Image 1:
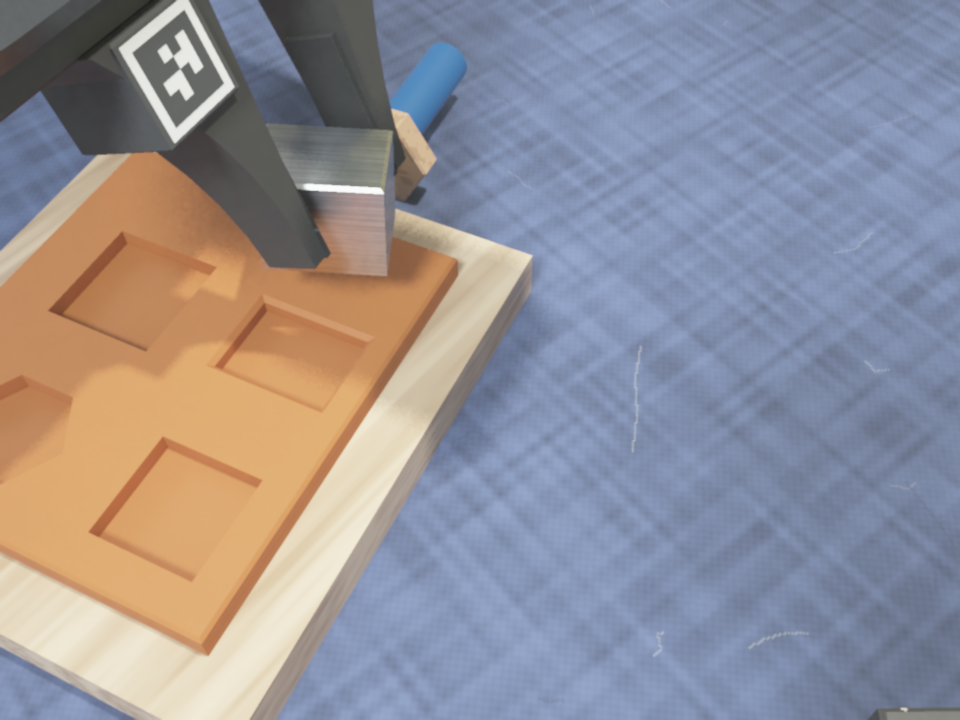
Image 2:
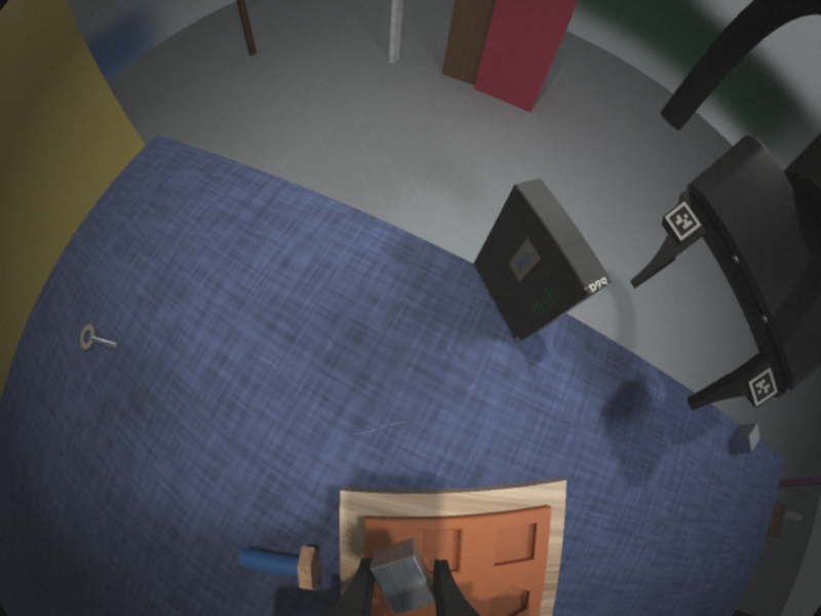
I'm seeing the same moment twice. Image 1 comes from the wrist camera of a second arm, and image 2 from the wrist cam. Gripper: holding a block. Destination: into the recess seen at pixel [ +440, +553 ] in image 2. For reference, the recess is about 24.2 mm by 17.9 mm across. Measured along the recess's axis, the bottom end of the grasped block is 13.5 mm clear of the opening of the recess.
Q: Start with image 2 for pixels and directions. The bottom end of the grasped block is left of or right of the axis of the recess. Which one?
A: Left

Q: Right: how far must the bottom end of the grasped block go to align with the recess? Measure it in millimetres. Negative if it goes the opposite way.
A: 17.2

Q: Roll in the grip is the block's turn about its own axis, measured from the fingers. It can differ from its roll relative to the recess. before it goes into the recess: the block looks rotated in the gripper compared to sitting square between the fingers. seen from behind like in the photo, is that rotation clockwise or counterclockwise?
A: counterclockwise

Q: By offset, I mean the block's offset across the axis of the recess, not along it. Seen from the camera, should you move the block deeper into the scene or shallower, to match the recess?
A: Deeper

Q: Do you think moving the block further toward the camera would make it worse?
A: Yes

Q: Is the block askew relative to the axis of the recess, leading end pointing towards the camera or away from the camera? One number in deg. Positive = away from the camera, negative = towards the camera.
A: 3

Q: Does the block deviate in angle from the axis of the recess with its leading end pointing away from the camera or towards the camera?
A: Away

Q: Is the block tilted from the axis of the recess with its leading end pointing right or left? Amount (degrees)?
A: Right, 3°

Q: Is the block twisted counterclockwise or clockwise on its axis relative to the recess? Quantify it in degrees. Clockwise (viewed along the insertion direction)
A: Counterclockwise, 24°

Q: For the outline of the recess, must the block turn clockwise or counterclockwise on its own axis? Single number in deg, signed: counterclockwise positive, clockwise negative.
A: -24
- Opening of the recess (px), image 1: (291, 351)
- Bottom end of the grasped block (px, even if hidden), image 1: (331, 243)
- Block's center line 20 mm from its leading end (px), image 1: (323, 163)
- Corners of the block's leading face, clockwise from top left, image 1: (280, 212), (392, 218), (384, 275), (267, 269)
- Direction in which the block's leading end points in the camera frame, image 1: [-0.04, 0.64, 0.77]
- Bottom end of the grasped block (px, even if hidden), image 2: (404, 565)
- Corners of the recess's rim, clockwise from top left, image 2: (422, 531), (460, 530), (458, 572), (421, 574)
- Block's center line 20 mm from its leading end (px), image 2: (403, 585)
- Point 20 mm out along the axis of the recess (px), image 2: (448, 570)
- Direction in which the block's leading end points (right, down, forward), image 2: [-0.01, 0.37, 0.93]
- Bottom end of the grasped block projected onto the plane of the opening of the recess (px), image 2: (402, 553)
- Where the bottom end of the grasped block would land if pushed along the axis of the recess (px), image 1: (339, 288)

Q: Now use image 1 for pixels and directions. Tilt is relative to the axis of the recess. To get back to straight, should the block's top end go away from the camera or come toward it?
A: Toward

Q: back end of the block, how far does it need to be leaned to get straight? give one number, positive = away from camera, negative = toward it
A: -2°
